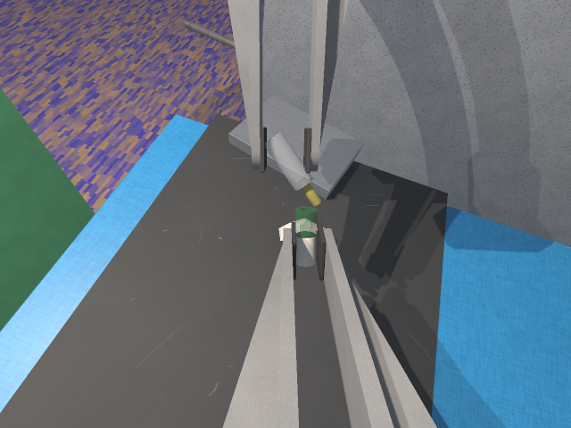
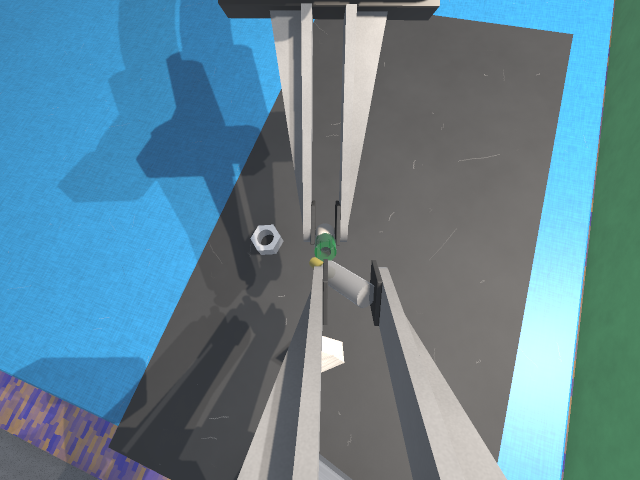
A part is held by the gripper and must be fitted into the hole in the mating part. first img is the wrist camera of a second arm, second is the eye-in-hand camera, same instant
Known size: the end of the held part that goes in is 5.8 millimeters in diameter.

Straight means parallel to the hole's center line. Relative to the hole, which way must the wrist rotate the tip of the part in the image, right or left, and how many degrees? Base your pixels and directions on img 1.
Left, 35 degrees
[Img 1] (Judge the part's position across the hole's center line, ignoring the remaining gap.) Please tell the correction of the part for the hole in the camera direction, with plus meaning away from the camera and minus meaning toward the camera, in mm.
-6 mm
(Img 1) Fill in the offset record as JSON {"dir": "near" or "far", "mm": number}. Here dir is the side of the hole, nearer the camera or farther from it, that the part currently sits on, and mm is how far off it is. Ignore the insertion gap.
{"dir": "far", "mm": 6}
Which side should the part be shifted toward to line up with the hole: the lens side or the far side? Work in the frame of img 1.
the lens side
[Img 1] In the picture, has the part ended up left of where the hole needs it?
No
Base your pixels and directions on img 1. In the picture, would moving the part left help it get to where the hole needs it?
Yes
